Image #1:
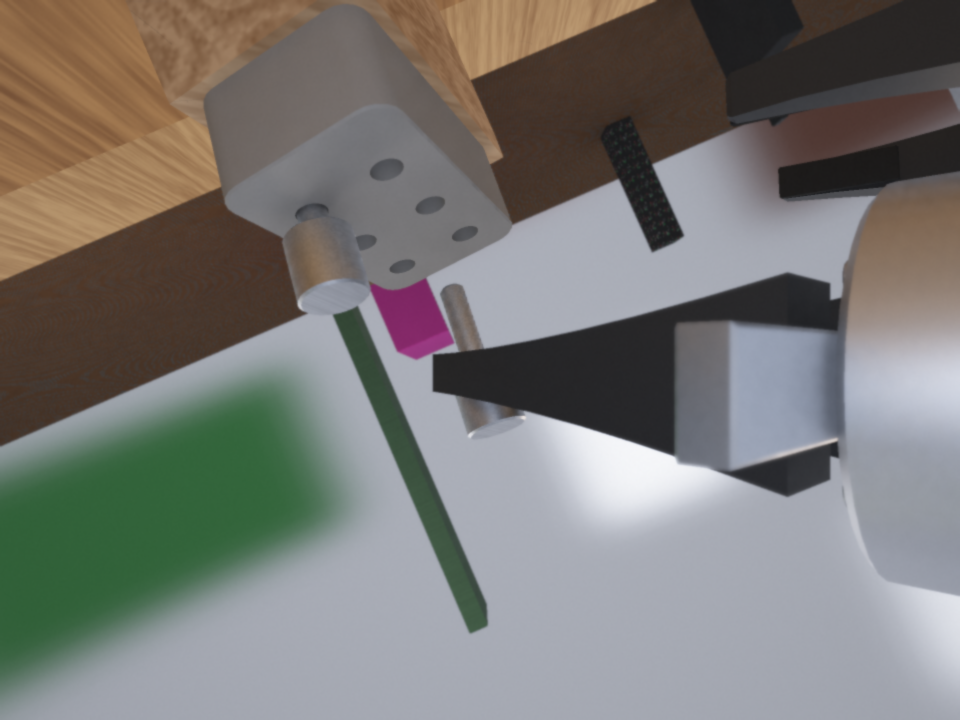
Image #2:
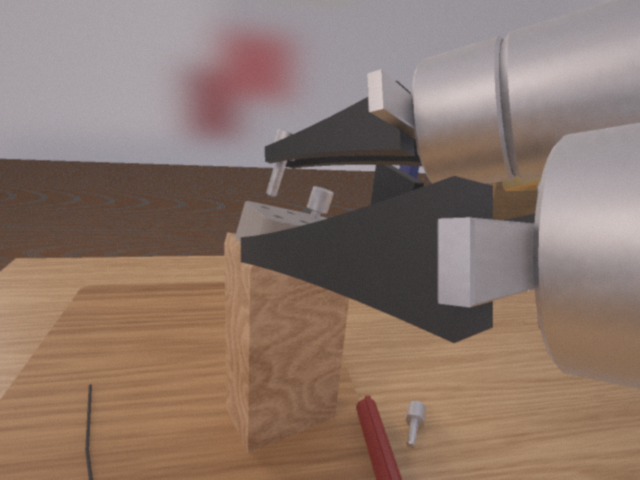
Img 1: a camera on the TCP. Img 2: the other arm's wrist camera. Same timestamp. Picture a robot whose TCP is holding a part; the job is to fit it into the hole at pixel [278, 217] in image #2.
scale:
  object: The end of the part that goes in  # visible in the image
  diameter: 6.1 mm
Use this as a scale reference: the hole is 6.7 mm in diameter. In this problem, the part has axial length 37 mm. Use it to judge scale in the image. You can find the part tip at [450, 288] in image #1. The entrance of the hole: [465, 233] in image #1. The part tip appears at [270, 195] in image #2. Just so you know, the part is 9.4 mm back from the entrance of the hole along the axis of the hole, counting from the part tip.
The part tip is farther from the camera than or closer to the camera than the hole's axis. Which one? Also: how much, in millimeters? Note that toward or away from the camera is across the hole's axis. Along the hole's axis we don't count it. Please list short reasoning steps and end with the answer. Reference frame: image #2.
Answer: Image #2: tip at [270, 195], hole at [278, 217]
Image #1: tip at [450, 288], hole at [465, 233]
Let g be the gap along the axis, d the offset away from image #2's camera, and s the offset to the right in image #2
s ≈ -7.7 mm
In image #2 it looks 10.4 mm out along the axis: 0.98 g + 0.19 d = 10.4
In image #1 it looks -7.8 mm across the axis (right is positive): -0.98 d + 0.22 s = -7.8
Solving: g = 9.4 mm, d = 6.2 mm
Final answer: farther, 6.2 mm
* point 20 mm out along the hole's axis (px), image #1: [490, 306]
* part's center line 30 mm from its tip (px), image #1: [487, 399]
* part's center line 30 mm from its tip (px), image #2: [286, 145]
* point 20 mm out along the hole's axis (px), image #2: [288, 183]
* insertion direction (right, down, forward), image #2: [-0.31, 0.93, 0.21]
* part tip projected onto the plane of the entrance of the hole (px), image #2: [266, 211]
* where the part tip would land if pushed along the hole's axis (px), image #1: [439, 255]
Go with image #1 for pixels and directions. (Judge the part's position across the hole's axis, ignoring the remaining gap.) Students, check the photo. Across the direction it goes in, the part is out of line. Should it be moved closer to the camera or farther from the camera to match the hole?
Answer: Closer
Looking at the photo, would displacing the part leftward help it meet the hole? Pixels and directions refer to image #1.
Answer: No
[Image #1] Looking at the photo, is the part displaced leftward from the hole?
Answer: Yes
